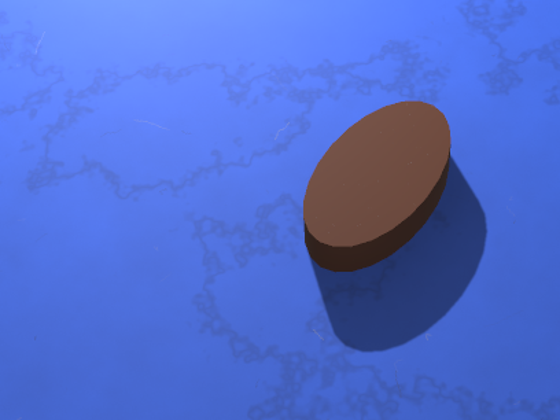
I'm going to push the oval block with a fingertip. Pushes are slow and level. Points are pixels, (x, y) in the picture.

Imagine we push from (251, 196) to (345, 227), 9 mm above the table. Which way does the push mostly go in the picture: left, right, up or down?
right

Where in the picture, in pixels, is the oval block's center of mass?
(378, 183)

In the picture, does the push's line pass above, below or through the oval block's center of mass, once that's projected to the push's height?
Below it

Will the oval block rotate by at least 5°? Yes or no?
Yes
